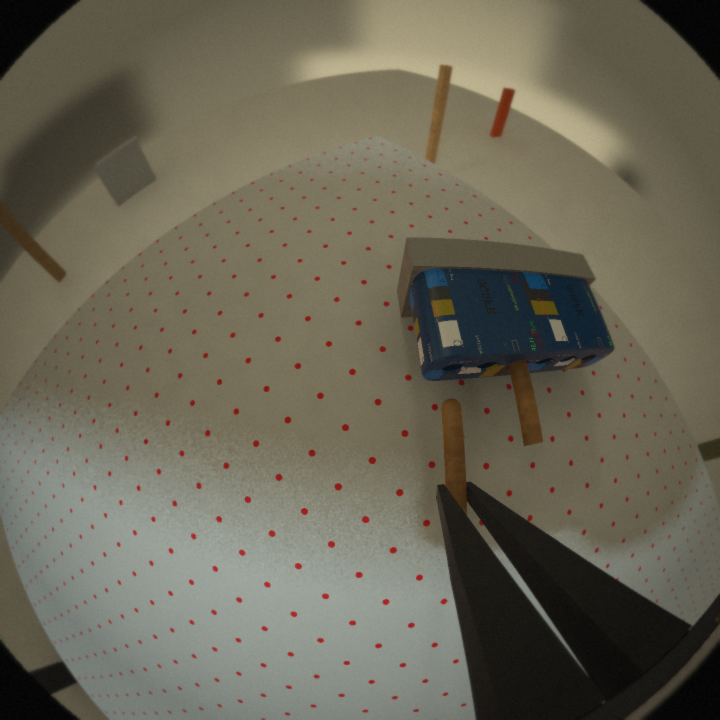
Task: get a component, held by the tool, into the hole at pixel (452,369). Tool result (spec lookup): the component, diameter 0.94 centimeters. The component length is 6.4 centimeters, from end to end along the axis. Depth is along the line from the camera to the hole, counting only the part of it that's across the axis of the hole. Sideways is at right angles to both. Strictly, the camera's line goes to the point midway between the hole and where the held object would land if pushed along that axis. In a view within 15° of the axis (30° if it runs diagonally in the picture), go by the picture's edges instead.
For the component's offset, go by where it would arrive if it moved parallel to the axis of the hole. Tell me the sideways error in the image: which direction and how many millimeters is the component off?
Left, 3 mm
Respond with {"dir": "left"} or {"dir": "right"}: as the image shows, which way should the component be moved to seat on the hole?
{"dir": "right"}
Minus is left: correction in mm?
3 mm
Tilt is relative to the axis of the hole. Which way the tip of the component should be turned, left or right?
It should be turned to the left.
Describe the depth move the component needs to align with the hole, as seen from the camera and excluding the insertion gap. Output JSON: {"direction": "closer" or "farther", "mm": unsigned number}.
{"direction": "closer", "mm": 10}
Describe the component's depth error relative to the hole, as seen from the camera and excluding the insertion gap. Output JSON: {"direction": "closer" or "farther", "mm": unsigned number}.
{"direction": "farther", "mm": 10}
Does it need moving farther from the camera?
No.
